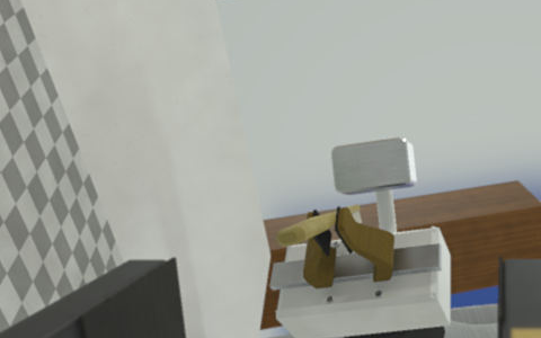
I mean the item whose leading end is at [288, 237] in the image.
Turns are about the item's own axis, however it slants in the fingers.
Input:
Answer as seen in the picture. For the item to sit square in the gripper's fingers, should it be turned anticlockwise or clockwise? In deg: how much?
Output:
5° clockwise
